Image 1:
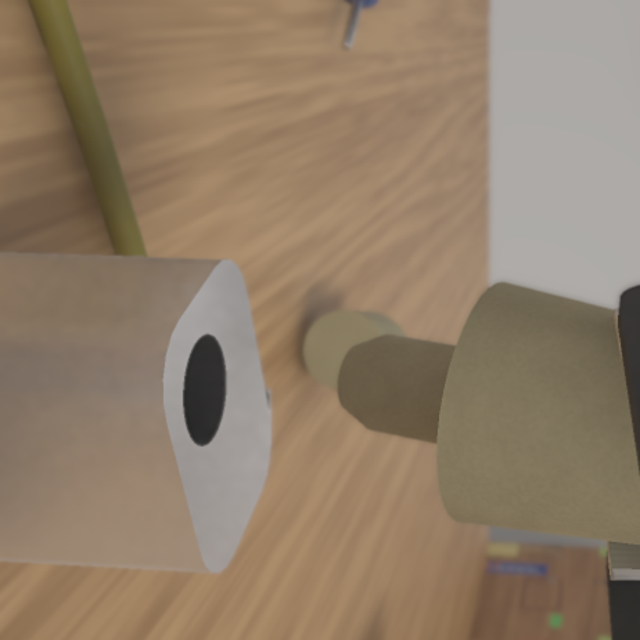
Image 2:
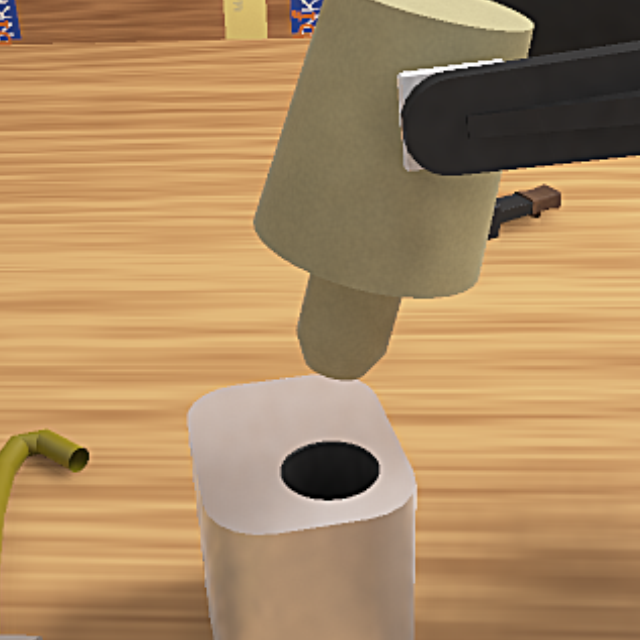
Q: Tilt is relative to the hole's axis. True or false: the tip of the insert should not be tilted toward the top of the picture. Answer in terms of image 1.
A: True

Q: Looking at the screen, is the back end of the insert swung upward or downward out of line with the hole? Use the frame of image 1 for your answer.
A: downward

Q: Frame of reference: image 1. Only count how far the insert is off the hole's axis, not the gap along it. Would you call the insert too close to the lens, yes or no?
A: Yes

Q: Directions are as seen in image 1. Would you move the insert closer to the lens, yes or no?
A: No

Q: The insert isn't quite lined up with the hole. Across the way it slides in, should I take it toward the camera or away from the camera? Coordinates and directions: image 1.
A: away

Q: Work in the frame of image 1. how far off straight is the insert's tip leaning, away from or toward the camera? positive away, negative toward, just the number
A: +13°

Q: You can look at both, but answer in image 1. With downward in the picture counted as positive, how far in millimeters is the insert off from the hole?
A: -3.0 mm

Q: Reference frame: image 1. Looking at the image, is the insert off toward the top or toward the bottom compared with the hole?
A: It's off toward the top of the image.

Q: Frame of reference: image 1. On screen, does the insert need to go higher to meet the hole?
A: No
